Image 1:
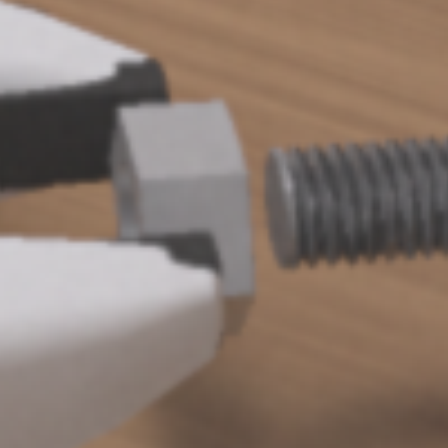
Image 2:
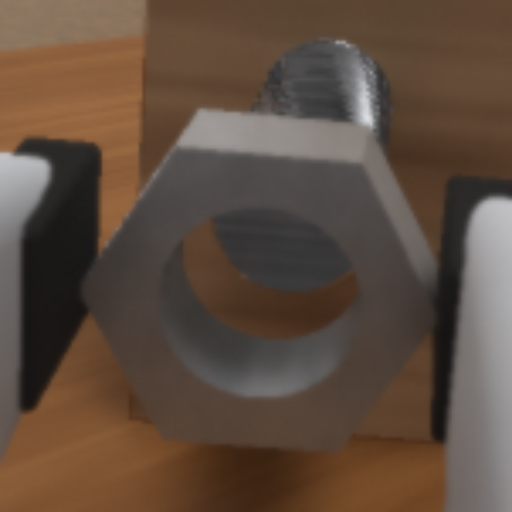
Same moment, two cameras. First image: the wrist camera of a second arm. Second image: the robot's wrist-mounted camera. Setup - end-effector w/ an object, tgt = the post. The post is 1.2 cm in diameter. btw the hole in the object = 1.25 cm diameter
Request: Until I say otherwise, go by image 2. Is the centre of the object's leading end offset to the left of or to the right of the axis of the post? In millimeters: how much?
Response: 0.4 mm left

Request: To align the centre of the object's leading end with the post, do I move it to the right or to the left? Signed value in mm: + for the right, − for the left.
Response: 0.4

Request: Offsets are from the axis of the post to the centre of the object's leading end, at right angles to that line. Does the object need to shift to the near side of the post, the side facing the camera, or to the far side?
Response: near

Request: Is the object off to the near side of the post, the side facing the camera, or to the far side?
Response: far

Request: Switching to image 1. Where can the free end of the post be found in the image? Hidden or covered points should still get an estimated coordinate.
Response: (275, 209)

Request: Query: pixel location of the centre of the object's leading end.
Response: (234, 219)

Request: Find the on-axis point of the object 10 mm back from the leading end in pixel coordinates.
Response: (131, 227)

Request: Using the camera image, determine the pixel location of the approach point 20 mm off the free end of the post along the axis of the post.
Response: (67, 224)

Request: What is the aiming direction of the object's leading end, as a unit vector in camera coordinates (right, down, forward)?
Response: [0.96, -0.13, 0.24]

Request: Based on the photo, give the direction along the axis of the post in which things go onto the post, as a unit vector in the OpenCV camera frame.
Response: [0.96, -0.13, 0.24]

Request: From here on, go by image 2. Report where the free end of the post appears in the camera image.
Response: (293, 218)

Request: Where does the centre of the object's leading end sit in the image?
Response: (275, 253)

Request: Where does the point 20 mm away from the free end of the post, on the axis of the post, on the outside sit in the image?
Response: (263, 317)

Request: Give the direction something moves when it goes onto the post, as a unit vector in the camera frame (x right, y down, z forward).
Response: [-0.07, -0.29, 0.95]

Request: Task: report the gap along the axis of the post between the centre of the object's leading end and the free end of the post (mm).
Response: 3.8

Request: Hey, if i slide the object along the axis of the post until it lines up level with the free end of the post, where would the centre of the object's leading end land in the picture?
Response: (281, 236)

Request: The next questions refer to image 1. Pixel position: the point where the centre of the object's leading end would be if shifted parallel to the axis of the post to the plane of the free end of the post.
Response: (273, 216)

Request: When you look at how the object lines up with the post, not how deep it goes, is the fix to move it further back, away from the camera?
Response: No

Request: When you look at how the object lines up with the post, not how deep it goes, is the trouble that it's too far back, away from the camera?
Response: Yes
